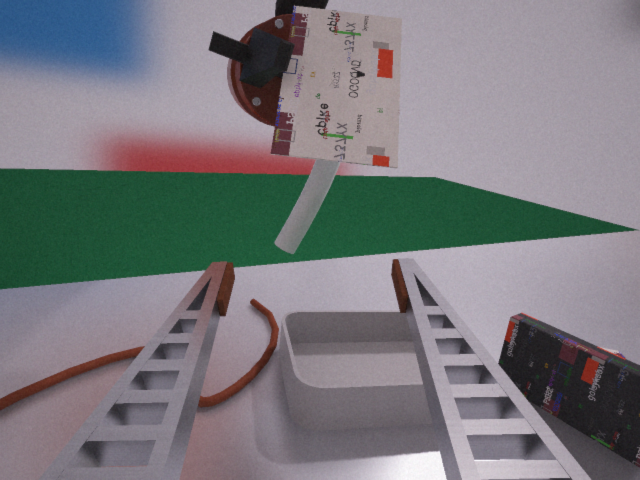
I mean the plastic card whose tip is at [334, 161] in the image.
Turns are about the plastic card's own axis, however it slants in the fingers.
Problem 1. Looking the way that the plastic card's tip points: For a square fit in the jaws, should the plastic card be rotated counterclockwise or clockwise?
Counterclockwise
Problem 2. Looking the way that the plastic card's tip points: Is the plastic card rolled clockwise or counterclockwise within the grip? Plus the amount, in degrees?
20° clockwise
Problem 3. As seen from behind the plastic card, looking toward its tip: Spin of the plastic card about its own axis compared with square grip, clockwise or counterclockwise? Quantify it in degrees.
20° clockwise
